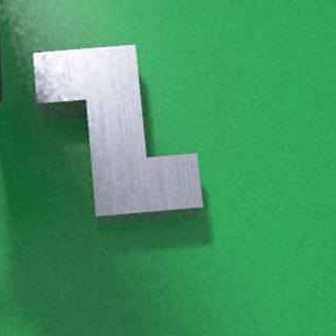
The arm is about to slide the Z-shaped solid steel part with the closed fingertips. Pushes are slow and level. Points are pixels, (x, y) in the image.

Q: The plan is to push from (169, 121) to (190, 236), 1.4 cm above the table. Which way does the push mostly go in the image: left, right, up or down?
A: down

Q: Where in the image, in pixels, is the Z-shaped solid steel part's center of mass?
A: (116, 136)

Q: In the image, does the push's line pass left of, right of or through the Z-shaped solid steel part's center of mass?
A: Right of it

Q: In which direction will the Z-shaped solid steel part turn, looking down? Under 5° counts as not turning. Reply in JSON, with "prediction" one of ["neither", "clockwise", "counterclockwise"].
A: {"prediction": "clockwise"}
